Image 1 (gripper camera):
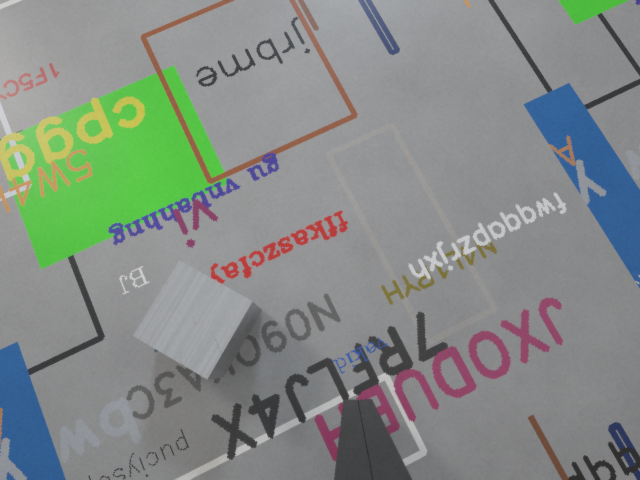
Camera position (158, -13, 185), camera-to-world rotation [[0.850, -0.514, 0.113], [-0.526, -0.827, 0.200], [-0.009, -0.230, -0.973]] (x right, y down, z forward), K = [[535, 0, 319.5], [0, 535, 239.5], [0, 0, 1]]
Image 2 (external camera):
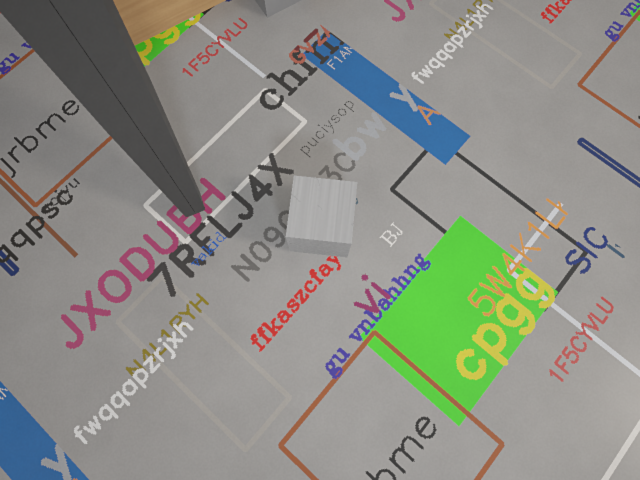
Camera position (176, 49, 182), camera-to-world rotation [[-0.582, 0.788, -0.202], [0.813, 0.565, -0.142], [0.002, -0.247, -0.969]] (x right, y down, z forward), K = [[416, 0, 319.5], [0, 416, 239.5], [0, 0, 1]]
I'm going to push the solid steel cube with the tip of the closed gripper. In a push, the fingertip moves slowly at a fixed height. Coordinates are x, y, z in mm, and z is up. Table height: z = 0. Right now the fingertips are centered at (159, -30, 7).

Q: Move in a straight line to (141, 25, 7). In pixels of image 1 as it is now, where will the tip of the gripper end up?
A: (220, 294)

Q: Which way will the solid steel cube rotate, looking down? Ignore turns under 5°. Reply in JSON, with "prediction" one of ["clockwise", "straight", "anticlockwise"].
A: {"prediction": "anticlockwise"}

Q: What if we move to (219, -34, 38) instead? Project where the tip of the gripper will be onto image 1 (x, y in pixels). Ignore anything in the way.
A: (555, 313)

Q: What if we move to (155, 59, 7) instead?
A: (209, 191)

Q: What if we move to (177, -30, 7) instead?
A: (405, 382)
